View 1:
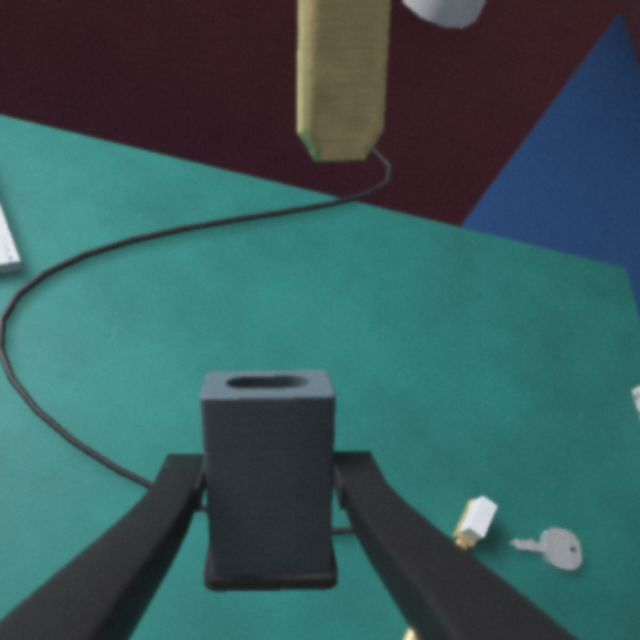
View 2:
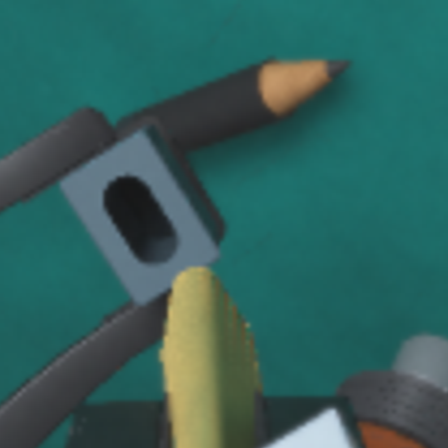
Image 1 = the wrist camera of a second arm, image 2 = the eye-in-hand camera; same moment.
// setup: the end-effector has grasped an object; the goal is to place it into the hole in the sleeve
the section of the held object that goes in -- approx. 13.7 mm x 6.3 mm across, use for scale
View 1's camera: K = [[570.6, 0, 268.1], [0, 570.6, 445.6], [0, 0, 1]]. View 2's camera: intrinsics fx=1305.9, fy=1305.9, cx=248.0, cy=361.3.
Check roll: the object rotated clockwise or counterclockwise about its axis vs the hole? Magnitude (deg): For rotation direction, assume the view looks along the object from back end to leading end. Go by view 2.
0°
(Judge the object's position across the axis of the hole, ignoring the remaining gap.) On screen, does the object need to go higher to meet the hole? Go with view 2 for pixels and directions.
Yes
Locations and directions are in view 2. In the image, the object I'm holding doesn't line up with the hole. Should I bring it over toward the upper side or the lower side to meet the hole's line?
upper
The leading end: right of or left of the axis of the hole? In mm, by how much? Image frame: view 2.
right, 11 mm
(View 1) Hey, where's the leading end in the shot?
(339,159)
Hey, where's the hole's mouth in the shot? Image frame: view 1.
(267,382)
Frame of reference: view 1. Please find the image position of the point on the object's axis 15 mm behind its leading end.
(342,50)
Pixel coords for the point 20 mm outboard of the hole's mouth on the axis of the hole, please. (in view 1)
(265,266)
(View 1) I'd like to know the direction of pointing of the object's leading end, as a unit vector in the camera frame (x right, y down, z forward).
[0.02, 0.92, 0.40]
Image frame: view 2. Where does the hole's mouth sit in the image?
(140,220)
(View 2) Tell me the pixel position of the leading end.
(212,310)
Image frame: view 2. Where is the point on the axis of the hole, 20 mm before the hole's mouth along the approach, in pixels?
(134,235)
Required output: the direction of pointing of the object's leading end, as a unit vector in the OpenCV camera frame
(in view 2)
[-0.03, -0.21, 0.98]
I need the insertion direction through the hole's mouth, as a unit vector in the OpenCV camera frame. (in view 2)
[-0.03, -0.21, 0.98]
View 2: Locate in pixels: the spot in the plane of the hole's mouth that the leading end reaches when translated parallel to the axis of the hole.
(210,271)
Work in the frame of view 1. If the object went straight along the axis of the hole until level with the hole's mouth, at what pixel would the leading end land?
(333,373)
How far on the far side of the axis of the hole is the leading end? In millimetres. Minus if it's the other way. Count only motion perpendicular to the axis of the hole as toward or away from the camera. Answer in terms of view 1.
6
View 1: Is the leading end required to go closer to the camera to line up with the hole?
yes
